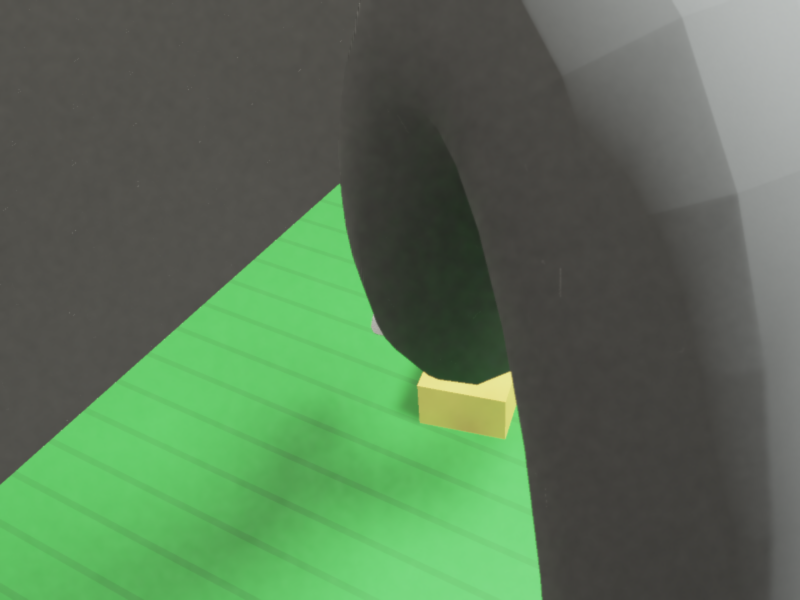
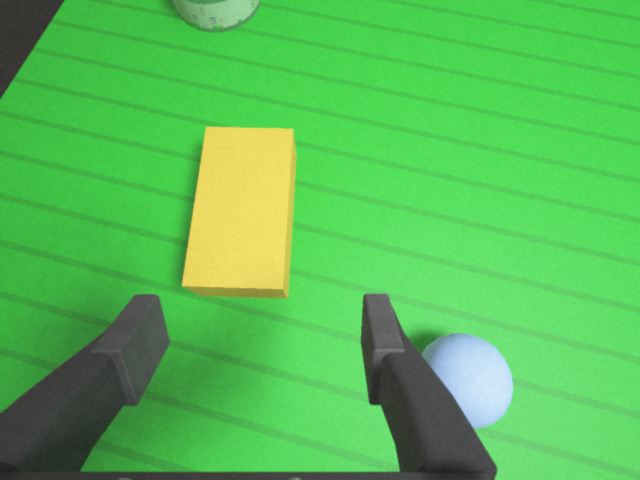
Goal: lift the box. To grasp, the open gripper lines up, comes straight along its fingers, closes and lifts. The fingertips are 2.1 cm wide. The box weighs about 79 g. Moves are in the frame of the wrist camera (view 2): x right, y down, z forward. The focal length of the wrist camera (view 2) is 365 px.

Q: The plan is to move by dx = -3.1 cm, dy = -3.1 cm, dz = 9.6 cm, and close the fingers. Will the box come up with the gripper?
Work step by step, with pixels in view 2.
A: Open fingertips: (180, 239) and (297, 239)
Their height above the table: 5.2 cm
Way in: clear.
Between the pads: nothing. They close 0.7 cm short of it.
Answer: No.
